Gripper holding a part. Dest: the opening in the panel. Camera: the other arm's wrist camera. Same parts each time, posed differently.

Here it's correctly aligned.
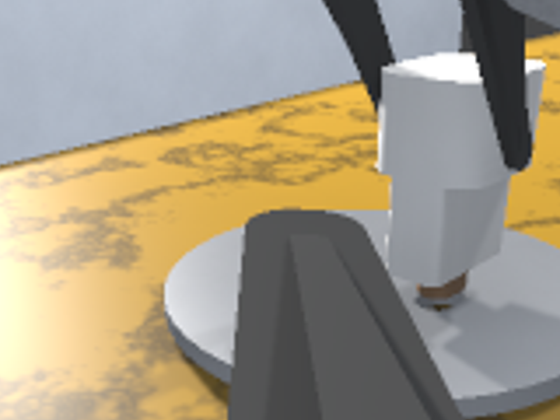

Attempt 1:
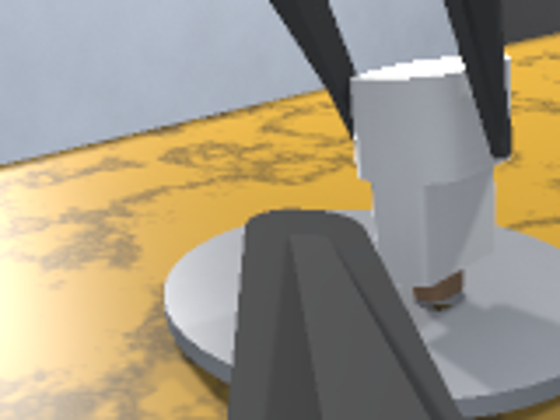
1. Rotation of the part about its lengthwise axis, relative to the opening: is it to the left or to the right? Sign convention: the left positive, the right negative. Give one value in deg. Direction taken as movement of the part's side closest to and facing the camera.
1

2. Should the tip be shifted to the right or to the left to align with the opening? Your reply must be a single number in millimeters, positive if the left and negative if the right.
-1

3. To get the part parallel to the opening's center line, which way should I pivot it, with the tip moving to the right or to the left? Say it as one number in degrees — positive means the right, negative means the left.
-7

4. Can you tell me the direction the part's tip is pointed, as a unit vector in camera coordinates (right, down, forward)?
[0.13, 0.92, 0.37]

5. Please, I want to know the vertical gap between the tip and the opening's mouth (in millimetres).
4

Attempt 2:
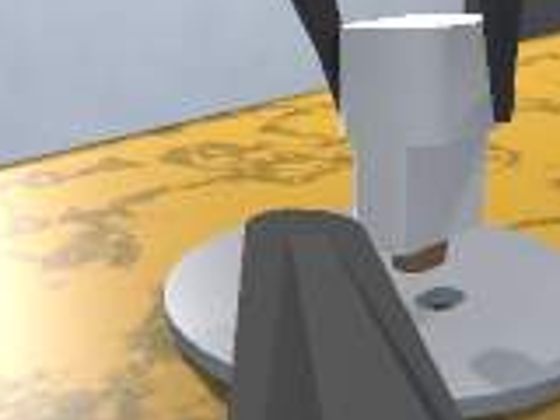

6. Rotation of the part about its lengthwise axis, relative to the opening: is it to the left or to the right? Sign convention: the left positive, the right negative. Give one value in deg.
4

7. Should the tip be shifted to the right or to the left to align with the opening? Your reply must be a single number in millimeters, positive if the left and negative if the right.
-8

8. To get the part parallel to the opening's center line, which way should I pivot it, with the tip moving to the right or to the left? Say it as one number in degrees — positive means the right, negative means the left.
-3

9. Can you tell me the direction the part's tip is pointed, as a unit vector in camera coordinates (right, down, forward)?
[0.07, 0.91, 0.41]

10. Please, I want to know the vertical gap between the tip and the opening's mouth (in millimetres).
18

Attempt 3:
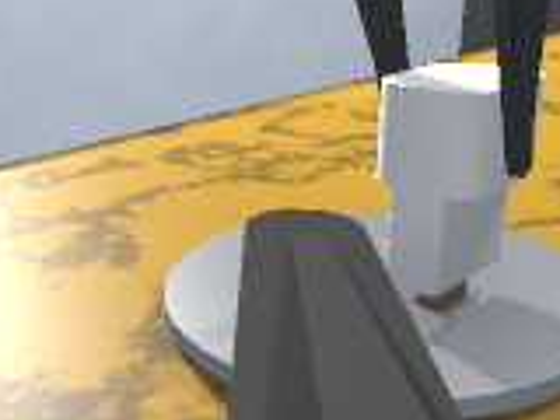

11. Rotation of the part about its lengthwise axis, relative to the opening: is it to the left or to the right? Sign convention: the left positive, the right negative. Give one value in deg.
0

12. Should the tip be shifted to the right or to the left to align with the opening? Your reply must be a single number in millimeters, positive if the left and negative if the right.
0

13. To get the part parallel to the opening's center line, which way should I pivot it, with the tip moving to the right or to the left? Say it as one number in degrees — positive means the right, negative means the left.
0

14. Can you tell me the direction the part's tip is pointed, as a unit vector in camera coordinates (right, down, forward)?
[0.03, 0.89, 0.46]

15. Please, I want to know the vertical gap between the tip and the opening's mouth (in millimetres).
1

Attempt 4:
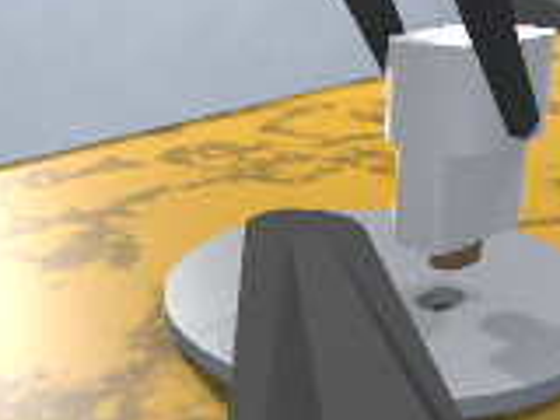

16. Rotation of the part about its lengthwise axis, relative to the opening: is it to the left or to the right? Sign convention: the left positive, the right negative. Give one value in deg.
9

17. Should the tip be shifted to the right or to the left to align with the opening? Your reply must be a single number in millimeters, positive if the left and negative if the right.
3

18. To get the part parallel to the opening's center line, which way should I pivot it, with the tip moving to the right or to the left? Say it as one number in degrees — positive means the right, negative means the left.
-2

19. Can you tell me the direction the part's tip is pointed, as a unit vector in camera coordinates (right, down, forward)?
[0.06, 0.89, 0.45]

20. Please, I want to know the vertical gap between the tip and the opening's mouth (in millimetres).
12

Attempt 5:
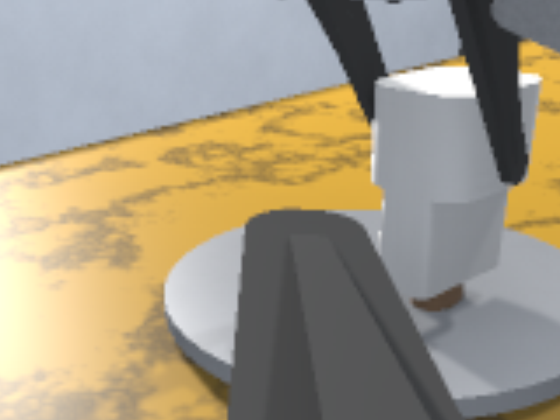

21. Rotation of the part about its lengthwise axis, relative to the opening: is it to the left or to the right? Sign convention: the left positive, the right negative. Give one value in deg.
5

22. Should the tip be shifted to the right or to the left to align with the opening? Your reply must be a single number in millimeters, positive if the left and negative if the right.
-1

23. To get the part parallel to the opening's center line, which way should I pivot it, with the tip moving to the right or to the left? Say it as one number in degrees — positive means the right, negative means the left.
0

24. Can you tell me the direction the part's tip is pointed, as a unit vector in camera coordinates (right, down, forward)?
[0.03, 0.89, 0.46]

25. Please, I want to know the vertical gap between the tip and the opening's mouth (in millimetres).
0

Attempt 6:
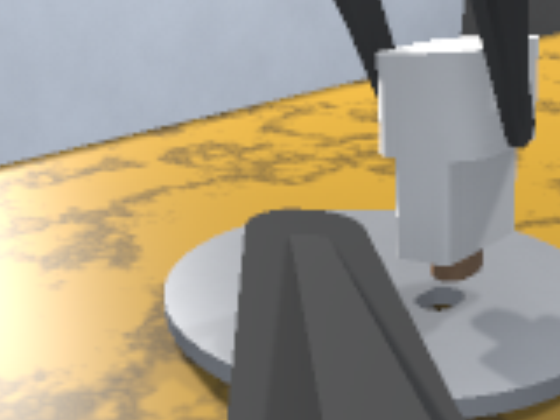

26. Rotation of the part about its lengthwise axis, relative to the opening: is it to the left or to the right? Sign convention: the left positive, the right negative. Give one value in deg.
0

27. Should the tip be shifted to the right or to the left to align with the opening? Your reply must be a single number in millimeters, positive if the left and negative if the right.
4

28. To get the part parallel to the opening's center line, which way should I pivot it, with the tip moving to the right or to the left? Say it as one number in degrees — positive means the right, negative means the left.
-5

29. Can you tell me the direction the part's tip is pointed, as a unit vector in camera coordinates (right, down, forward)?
[0.11, 0.92, 0.38]

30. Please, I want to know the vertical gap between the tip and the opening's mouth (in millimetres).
10
